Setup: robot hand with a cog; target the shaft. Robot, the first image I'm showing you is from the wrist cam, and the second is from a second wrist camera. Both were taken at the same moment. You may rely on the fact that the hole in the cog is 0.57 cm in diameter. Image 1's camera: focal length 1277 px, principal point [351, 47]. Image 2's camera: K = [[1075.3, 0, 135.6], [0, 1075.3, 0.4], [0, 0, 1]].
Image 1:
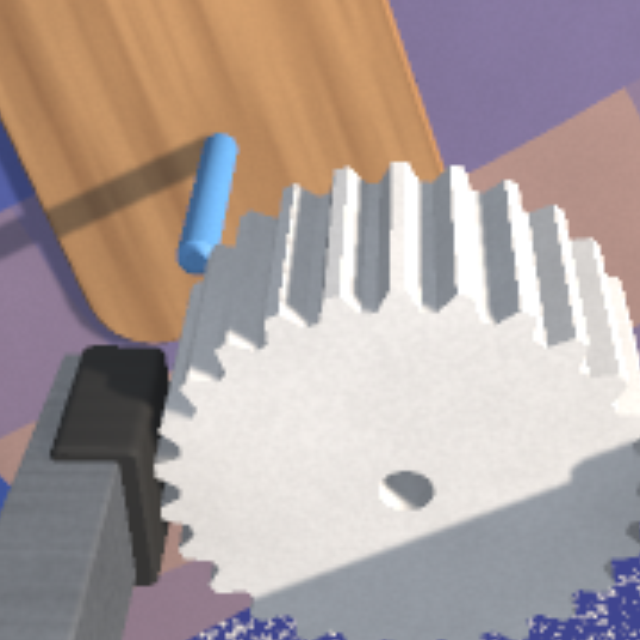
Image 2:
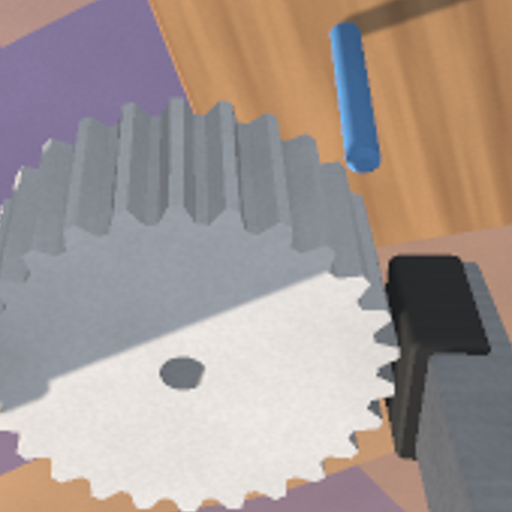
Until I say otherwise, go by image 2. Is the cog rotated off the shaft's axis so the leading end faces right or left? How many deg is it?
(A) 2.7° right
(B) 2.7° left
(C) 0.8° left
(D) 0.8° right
B

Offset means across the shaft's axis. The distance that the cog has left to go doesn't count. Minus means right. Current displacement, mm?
26.7 mm

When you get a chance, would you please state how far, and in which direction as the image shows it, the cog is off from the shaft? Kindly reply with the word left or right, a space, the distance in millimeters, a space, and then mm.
left 26.7 mm

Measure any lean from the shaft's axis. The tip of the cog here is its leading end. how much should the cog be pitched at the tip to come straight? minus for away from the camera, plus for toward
+6.6°

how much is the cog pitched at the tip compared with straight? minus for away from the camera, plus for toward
-6.6°
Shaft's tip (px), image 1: [195, 262]
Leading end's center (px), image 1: [406, 347]
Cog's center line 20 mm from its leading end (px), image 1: [406, 481]
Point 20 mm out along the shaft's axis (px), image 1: [175, 353]
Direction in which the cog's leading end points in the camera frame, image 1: [0.04, -0.48, 0.88]
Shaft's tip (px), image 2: [364, 165]
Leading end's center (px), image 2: [182, 253]
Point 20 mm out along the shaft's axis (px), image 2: [379, 269]
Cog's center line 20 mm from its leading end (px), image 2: [183, 365]
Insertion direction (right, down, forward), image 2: [0.07, -0.58, 0.81]
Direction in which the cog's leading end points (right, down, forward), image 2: [0.04, -0.48, 0.88]
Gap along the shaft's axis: 0.0189 m
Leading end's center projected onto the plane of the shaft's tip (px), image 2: [187, 158]
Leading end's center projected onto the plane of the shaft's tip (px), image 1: [400, 262]
